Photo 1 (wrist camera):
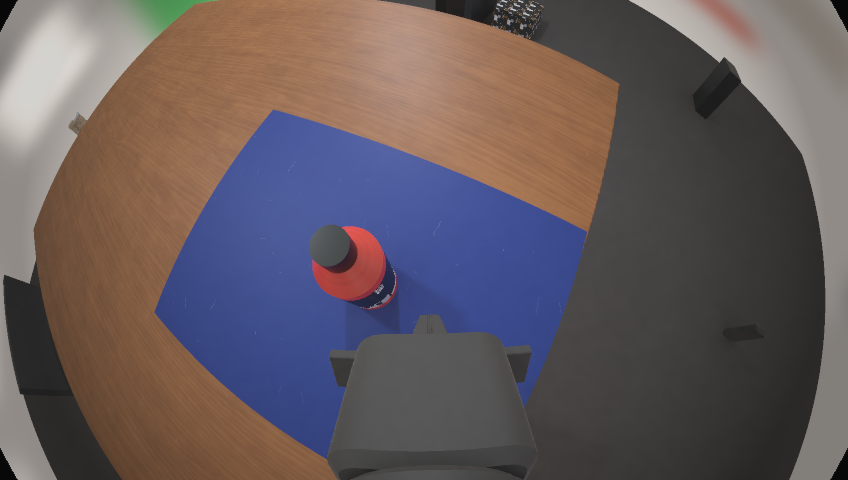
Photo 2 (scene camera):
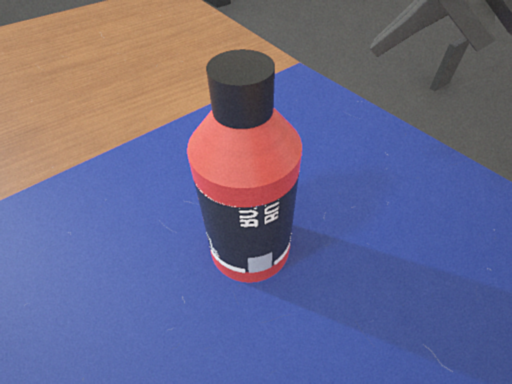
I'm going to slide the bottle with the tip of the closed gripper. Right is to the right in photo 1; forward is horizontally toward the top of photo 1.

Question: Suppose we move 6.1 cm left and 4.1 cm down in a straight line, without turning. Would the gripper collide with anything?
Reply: No.
